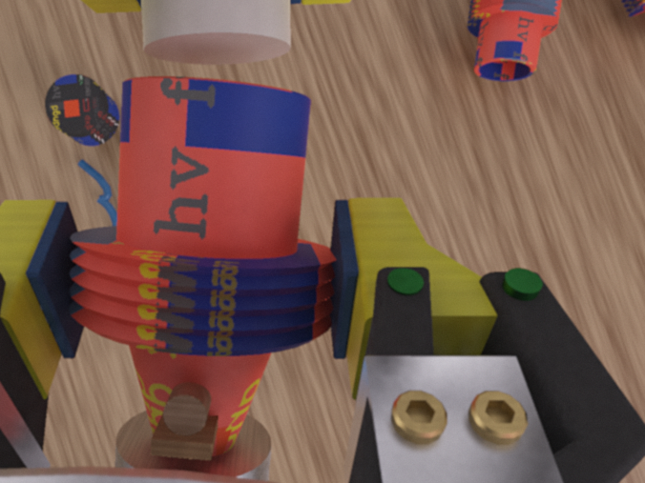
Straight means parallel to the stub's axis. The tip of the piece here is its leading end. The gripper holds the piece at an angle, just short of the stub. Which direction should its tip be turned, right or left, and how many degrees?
Left, 6 degrees
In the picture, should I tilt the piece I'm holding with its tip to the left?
Yes
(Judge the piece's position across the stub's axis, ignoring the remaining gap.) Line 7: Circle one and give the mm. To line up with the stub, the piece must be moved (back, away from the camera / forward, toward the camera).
Back, away from the camera, 3.8 mm
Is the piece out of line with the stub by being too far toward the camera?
Yes
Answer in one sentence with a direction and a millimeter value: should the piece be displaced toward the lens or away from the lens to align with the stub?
It should be displaced 3.8 mm away from the lens.
